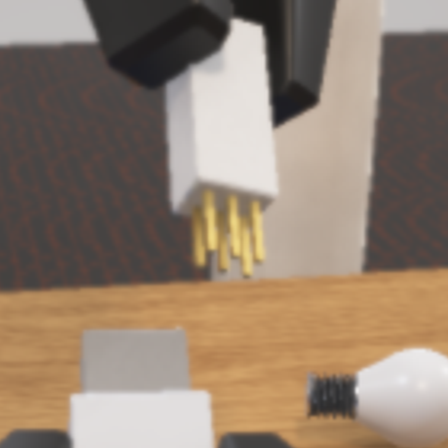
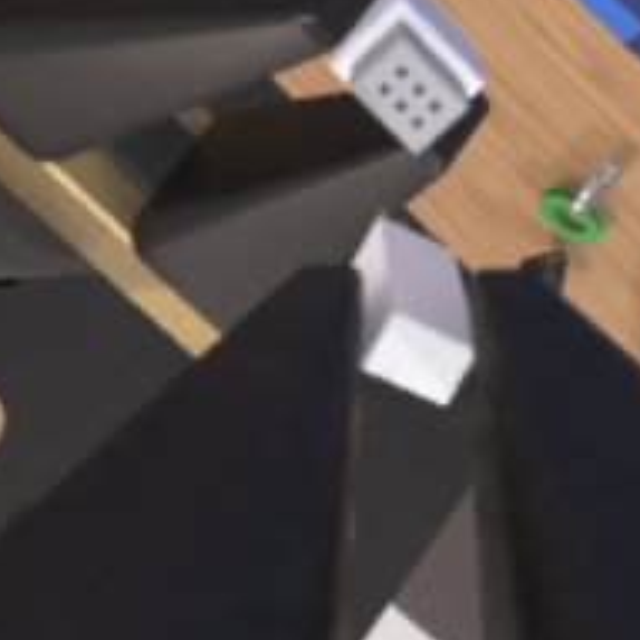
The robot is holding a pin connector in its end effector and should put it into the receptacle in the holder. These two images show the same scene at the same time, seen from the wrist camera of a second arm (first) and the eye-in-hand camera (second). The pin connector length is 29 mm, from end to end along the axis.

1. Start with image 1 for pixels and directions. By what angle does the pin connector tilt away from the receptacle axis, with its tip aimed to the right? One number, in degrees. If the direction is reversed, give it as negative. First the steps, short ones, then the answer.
Tip at (229, 264)
20 mm back along its center line: (217, 100)
If it were straight, that would be at (212, 95)
The difference has a component of 4.4 px to the right
At about 9.78 px/mm, that's 4.4 / 9.78 = 0.4 mm
Its tail end leans asin(0.4 / 20) = 1° that way, so its tip points to the left
=> -1
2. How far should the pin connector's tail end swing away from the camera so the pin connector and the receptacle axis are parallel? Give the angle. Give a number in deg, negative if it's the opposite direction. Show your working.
Tip at (229, 264)
20 mm back along its center line: (217, 100)
If it were straight, that would be at (212, 95)
The difference has a component of 5.0 px further from the camera
At about 6.33 px/mm, that's 5.0 / 6.33 = 0.8 mm
Its tail end leans asin(0.8 / 20) = 2° that way, so its tip points nearer to the camera
=> -2
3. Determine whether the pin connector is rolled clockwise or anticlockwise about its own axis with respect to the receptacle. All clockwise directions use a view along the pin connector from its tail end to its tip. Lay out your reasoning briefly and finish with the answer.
Across its tip, its midline runs from (201, 258) to (256, 269)
Matched to the receptacle, that would run from (199, 263) to (259, 264)
So it's rolled about 18° anticlockwise
=> Anticlockwise
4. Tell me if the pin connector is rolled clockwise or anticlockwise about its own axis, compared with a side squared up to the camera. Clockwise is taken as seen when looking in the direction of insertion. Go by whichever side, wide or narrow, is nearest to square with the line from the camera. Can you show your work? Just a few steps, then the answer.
Across its tip, its midline runs from (201, 258) to (256, 269)
Square to the camera, that would run from (199, 266) to (259, 261)
So it's rolled about 28° anticlockwise
=> Anticlockwise
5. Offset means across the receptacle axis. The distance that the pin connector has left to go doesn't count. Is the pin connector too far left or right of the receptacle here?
right
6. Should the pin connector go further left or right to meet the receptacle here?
left
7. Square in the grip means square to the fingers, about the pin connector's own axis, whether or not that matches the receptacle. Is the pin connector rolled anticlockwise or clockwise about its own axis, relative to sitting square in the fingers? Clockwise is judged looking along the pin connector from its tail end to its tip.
Clockwise
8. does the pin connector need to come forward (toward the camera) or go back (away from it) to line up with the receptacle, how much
back, 8.8 mm
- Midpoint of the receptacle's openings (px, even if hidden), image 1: (131, 346)
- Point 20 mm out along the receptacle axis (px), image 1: (120, 182)
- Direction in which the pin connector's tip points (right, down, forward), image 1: [0.03, 0.91, -0.40]
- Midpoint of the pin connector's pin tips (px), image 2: (397, 230)
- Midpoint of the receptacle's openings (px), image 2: (410, 98)
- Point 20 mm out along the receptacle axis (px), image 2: (416, 167)
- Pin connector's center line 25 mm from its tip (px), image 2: (416, 340)
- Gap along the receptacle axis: 3.2 mm
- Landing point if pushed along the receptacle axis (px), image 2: (397, 218)
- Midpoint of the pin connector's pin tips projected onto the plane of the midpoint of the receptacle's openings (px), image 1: (232, 293)
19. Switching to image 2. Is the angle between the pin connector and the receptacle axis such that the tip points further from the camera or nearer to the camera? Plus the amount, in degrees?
0°
